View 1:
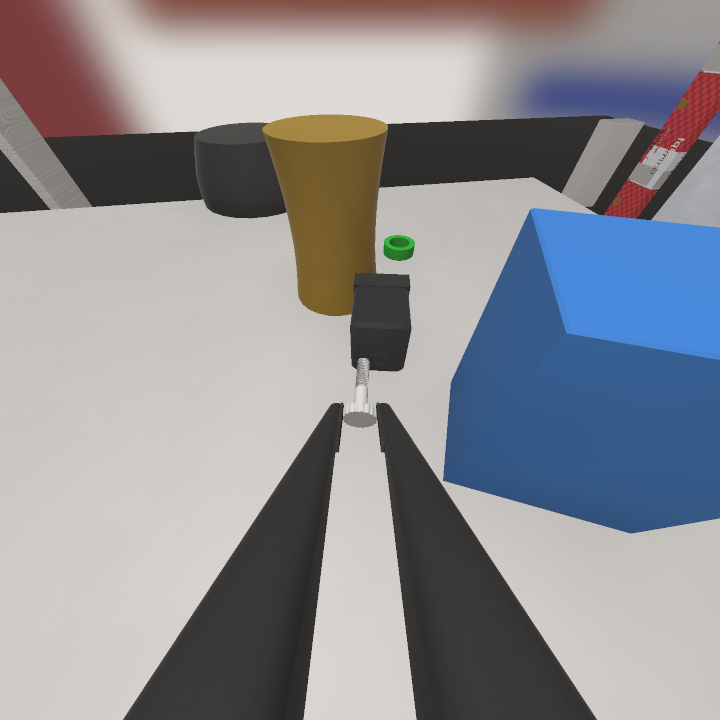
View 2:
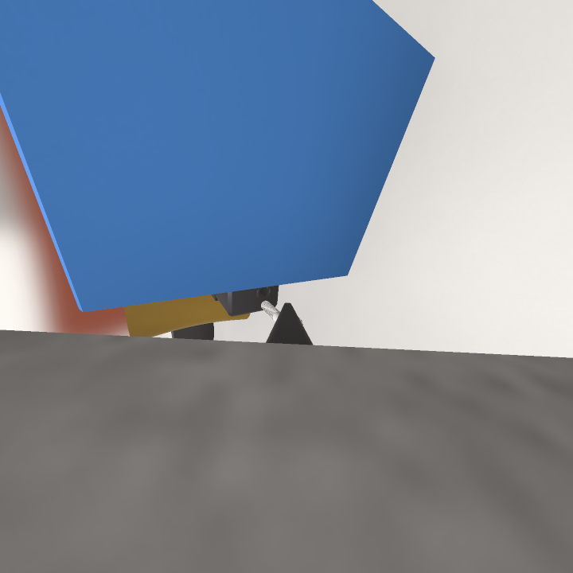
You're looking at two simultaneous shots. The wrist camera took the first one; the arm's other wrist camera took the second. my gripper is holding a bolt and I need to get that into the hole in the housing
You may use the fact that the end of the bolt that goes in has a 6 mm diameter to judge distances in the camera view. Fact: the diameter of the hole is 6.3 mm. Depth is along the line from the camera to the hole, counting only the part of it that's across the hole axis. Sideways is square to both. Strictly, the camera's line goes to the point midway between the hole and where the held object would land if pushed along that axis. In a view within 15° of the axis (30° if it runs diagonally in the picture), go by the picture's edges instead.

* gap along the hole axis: 1.1 mm
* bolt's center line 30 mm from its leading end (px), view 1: (359, 417)
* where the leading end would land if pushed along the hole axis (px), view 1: (363, 359)
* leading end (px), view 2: (264, 304)
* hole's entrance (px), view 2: (264, 291)
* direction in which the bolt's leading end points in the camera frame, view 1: [0.06, -0.77, 0.64]
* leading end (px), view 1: (363, 361)

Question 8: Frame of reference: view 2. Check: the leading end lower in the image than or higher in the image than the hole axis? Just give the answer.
lower

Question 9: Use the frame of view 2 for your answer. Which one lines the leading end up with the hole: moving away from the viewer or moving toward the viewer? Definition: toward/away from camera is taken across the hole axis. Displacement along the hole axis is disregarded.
toward
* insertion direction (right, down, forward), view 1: [0.06, -0.77, 0.63]
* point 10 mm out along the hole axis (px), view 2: (272, 298)
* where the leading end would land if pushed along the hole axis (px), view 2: (264, 303)
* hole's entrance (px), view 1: (380, 360)
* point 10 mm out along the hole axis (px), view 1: (380, 377)

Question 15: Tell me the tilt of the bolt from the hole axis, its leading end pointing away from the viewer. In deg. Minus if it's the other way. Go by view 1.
0
